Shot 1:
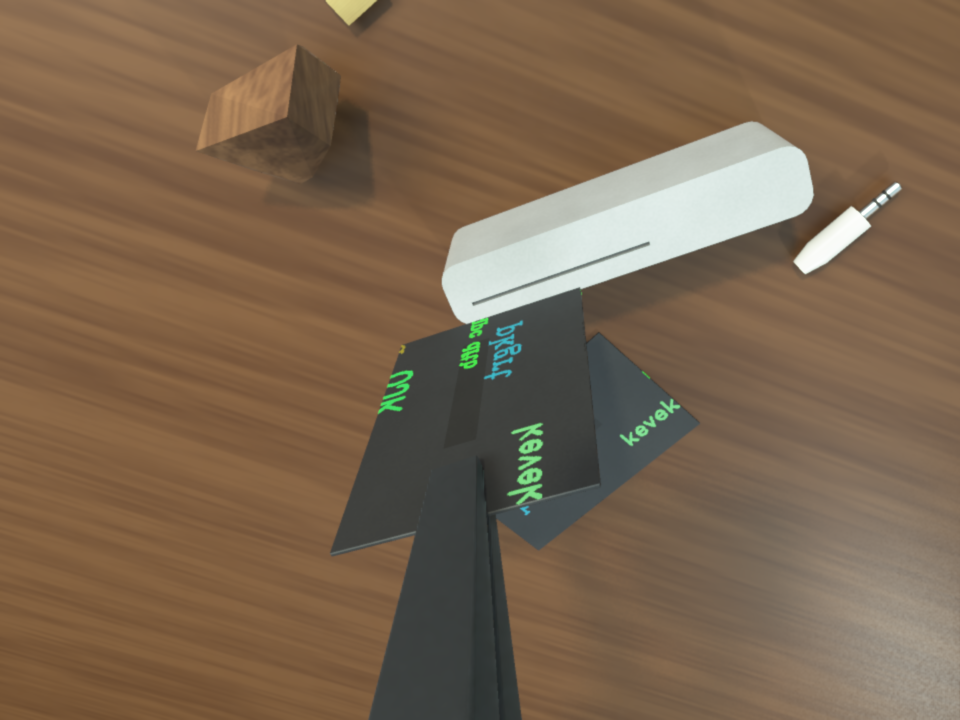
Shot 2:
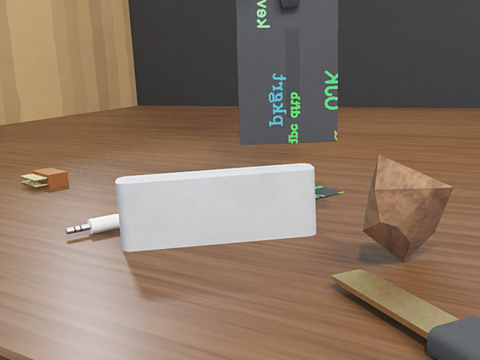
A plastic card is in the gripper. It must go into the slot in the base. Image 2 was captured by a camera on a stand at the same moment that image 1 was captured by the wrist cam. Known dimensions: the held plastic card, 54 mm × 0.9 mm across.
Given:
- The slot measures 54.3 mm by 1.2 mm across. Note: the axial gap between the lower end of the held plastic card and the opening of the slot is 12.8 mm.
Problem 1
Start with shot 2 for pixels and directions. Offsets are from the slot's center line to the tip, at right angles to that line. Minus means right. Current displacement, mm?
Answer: -21.2 mm

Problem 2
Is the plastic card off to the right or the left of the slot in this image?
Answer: The right

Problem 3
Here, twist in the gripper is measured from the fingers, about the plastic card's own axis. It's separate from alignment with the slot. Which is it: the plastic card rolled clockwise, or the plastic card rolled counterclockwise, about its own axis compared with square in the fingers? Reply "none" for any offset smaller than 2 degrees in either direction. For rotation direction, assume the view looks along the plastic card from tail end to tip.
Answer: none

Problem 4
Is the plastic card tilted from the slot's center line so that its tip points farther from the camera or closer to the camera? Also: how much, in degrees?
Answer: Closer, 2 degrees

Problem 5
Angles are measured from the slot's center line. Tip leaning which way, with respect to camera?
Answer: Toward the camera.

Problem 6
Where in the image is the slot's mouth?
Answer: (250, 169)

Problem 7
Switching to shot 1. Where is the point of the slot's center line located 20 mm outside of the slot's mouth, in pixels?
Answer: (561, 301)

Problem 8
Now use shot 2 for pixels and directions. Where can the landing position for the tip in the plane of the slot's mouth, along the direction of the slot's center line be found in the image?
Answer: (289, 166)

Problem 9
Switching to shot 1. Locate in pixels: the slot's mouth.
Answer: (558, 274)

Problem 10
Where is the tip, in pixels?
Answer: (488, 317)

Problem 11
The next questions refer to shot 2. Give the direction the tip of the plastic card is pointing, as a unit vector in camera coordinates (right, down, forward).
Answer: [0.02, 0.98, 0.18]

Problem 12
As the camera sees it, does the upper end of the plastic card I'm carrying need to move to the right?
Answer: No

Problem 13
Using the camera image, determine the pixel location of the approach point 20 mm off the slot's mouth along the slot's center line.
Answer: (248, 132)

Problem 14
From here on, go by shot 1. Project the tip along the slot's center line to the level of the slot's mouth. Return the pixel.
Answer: (490, 300)

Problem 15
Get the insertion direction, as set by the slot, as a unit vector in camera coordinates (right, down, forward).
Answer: [0.05, -0.46, 0.89]

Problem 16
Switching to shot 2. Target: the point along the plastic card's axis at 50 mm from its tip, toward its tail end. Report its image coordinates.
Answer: (287, 49)

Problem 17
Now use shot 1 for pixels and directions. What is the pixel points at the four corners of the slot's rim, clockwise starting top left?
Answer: (475, 301), (645, 242), (646, 246), (476, 305)

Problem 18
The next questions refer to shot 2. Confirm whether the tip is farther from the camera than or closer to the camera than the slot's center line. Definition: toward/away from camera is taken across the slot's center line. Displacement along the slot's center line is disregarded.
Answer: Farther

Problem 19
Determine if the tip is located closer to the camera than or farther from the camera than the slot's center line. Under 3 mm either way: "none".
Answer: Farther

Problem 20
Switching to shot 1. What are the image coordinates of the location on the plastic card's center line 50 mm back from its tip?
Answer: (474, 415)

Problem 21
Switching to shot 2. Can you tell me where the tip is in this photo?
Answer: (288, 143)
